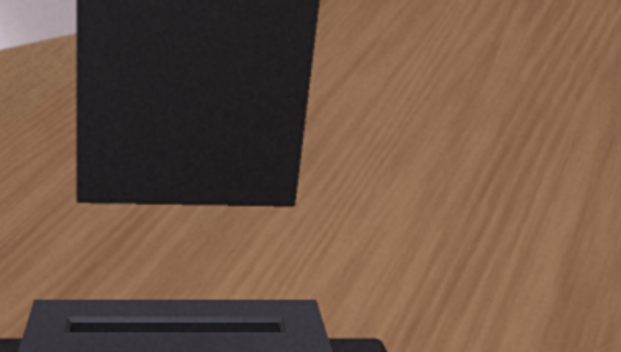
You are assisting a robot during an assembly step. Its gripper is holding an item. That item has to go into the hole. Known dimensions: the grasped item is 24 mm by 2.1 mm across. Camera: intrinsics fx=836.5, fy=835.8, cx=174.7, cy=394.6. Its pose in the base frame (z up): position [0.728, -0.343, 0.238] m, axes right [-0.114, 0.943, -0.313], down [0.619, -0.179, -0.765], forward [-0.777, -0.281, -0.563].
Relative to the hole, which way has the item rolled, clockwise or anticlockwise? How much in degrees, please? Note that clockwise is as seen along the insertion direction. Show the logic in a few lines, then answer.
Across its leading end, its midline runs from (76, 201) to (292, 205)
Matched to the hole, that would run from (76, 197) to (295, 208)
So it's rolled about 8° anticlockwise
Answer: anticlockwise, 8 degrees
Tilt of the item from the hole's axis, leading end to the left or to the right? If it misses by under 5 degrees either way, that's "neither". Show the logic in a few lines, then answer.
Leading end at (186, 203)
20 mm back along its center line: (198, 1)
If it were straight, that would be at (188, 3)
The difference has a component of 10.8 px to the right
At about 10.26 px/mm, that's 10.8 / 10.26 = 1.1 mm
Its back end leans asin(1.1 / 20) = 3° that way, so its leading end points to the left
Answer: neither
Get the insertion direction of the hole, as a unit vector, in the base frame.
[0.09, -0.30, -0.95]
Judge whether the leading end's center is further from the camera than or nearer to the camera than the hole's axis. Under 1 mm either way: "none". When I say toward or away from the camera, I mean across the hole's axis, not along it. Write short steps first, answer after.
Leading end at (186, 203), hole at (175, 324)
Gap along the axis ≈ 14.2 mm
Pushed straight in, it lands at (185, 318)
Its miss has a component of 6.6 px further from the camera
Scale that way ≈ 4.04 px/mm
Offset = 6.6 / 4.04 = 1.6 mm
Answer: further
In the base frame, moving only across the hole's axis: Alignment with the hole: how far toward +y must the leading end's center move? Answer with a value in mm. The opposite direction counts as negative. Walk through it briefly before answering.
Move to the right ≈ -1.2 mm, along [-0.11, 0.94, -0.31]
Move further from the camera ≈ -1.6 mm, along [-0.99, -0.13, -0.05]
y: -1.2 × 0.94 + -1.6 × -0.13 = -0.9 mm
Answer: -0.9
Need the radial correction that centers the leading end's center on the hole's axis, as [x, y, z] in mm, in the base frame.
[1.7, -1.0, 0.5]
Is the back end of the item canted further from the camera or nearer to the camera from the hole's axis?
further
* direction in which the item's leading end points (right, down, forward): [-0.05, 0.89, 0.45]
